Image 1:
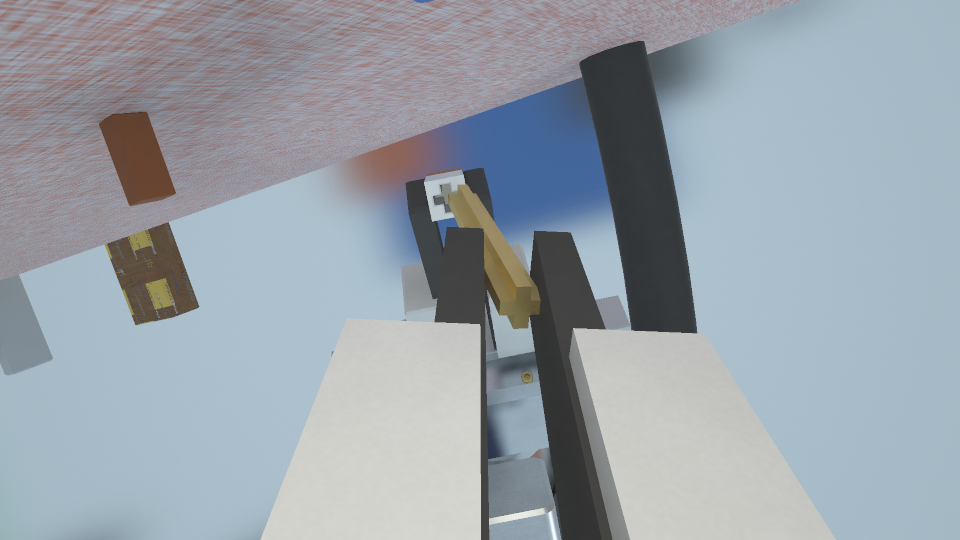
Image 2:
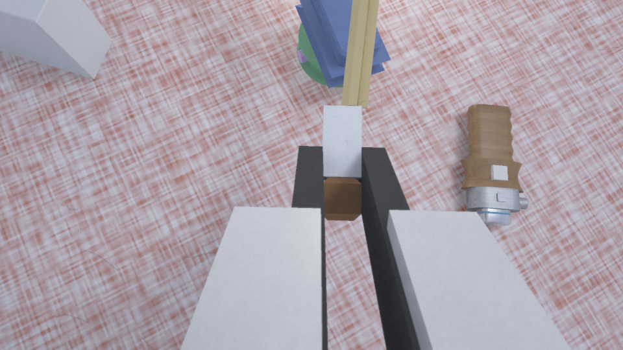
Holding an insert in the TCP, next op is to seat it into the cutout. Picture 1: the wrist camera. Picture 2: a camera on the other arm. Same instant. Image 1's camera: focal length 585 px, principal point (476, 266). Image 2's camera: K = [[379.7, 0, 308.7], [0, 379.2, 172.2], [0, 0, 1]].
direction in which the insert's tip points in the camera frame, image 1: [-0.17, -0.37, 0.91]
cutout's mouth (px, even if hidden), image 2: (341, 111)
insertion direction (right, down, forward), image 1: [-0.05, -0.23, 0.97]
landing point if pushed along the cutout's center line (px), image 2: (354, 110)
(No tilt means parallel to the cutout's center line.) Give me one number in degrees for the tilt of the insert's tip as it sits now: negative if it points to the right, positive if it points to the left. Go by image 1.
+7°
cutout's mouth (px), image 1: (447, 198)
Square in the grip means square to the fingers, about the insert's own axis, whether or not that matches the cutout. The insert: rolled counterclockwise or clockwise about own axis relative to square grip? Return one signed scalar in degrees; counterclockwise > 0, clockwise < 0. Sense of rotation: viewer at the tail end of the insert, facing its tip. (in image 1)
0
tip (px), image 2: (354, 107)
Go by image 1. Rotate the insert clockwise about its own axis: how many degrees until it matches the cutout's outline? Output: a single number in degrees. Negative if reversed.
-13
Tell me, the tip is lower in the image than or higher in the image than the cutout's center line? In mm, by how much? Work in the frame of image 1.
0 mm
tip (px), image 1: (461, 198)
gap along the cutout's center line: 1 mm
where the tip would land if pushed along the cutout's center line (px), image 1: (461, 197)
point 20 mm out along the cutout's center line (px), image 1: (448, 207)
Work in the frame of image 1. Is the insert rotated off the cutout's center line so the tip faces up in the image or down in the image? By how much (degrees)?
9° up
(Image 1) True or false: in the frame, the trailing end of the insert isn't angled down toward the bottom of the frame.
False
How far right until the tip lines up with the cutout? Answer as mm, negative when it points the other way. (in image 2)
-4
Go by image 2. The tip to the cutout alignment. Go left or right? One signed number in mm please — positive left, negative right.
4
